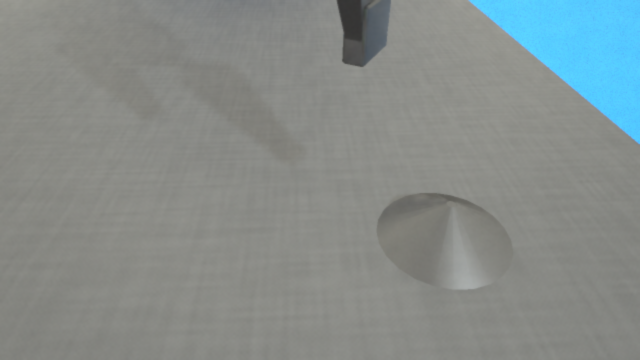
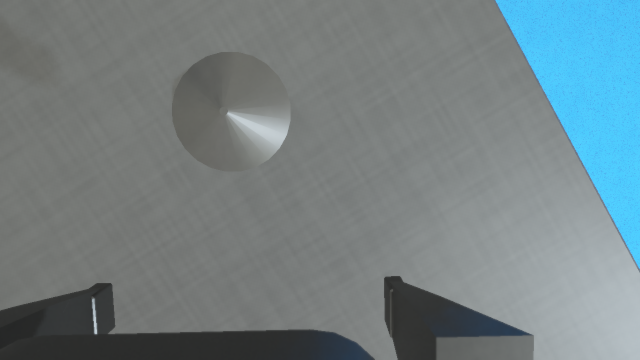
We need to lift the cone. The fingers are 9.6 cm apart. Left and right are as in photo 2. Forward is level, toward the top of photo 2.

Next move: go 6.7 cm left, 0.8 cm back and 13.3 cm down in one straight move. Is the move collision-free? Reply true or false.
false
